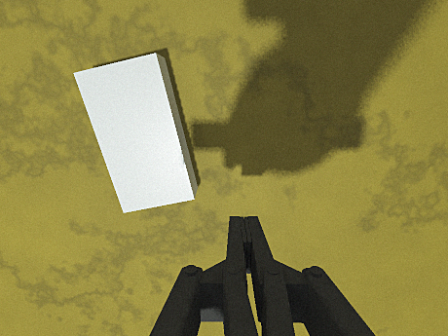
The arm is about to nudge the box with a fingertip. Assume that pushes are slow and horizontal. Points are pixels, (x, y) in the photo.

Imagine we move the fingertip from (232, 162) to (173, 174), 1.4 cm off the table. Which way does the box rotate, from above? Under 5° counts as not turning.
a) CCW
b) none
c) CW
c
